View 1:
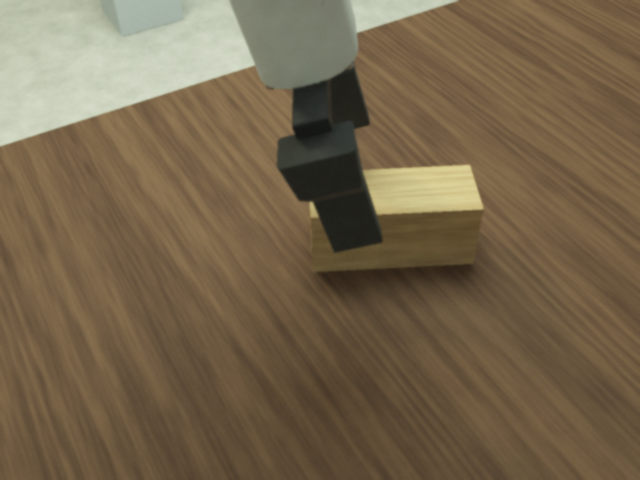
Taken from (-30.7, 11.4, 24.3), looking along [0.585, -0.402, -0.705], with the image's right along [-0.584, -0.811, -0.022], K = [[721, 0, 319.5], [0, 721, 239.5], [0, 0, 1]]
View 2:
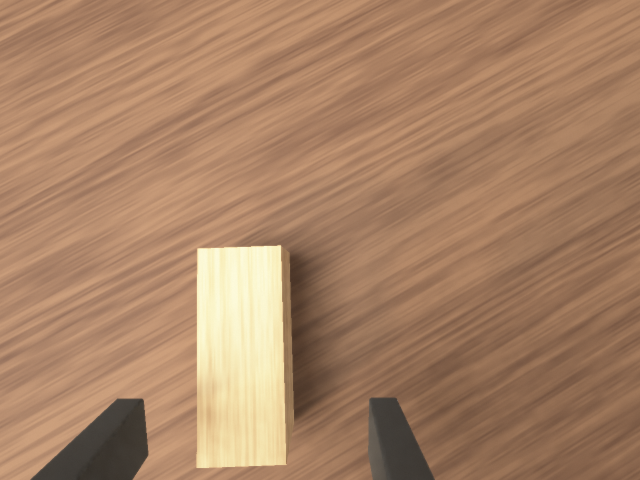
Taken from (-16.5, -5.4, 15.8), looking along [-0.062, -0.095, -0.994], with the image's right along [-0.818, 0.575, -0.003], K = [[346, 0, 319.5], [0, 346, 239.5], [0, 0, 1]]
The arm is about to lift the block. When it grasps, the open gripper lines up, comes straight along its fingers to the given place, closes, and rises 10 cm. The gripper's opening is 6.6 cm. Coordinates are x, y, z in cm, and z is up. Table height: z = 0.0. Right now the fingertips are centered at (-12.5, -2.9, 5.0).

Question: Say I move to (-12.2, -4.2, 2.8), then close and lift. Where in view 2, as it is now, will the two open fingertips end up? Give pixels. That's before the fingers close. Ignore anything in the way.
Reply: (150, 375) and (332, 375)

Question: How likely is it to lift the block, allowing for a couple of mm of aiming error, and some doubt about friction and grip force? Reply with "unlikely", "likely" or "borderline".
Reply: likely

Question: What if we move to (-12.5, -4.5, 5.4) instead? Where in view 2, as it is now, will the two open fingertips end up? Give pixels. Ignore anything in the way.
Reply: (111, 387) and (338, 386)
